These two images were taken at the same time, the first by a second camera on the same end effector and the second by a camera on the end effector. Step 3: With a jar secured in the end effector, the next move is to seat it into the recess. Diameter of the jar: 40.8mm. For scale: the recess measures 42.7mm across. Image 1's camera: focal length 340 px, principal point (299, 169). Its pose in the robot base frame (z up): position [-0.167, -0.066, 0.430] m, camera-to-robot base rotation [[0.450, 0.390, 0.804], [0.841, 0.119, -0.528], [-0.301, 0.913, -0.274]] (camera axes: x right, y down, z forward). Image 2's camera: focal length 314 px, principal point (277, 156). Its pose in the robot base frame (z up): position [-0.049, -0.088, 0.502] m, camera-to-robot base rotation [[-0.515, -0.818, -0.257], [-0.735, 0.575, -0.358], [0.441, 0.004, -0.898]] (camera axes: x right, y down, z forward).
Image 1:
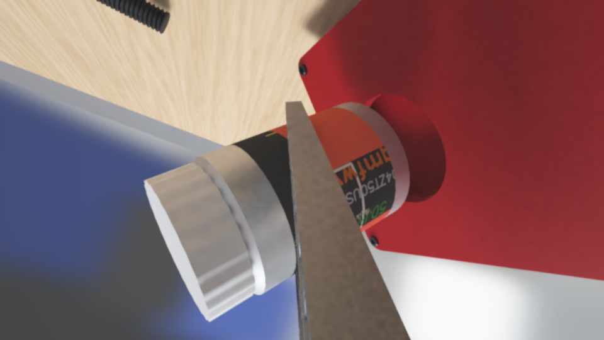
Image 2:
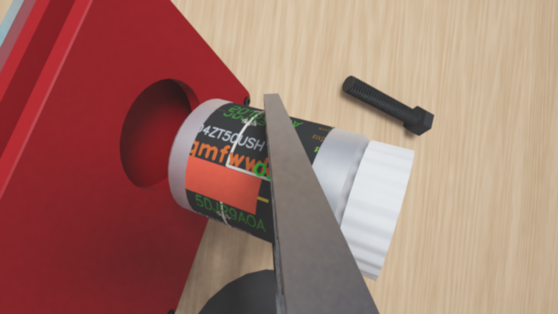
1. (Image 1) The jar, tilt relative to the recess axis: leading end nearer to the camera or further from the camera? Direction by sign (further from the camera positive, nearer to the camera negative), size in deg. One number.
+1
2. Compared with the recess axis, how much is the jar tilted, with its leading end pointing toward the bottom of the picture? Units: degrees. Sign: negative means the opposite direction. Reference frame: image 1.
0
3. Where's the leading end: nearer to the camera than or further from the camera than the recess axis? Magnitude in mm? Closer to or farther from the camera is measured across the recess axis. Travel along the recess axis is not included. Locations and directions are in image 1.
2 mm nearer
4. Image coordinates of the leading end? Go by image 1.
(365, 158)
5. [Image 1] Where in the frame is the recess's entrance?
(395, 150)
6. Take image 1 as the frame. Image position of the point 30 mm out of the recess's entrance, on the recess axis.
(333, 181)
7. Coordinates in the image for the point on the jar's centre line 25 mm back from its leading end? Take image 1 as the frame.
(308, 186)
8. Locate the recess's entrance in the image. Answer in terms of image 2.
(167, 136)
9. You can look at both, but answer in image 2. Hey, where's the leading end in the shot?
(204, 153)
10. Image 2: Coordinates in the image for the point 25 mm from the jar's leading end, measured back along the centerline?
(265, 173)
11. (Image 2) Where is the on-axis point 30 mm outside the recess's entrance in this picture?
(236, 156)
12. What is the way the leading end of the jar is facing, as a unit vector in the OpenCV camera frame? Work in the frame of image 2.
[-0.90, -0.27, 0.34]
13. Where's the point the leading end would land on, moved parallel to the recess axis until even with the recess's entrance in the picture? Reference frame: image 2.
(170, 143)
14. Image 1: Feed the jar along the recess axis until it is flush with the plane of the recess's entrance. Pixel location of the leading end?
(396, 142)
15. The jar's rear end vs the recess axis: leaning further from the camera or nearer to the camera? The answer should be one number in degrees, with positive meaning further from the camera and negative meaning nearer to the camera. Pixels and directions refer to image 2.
0
